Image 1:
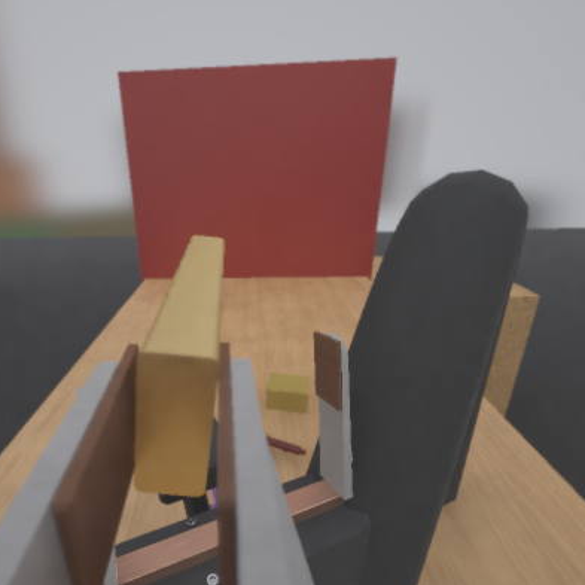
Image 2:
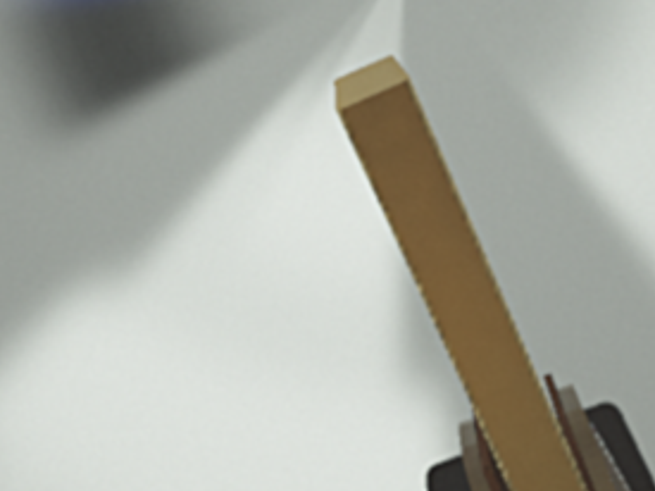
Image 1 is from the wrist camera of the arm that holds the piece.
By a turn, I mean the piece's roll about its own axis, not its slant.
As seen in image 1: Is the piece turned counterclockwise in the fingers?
No
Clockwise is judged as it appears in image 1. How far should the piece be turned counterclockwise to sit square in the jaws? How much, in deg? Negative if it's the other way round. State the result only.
7.0
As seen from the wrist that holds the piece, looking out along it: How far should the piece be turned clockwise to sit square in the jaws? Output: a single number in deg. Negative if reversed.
-7.0
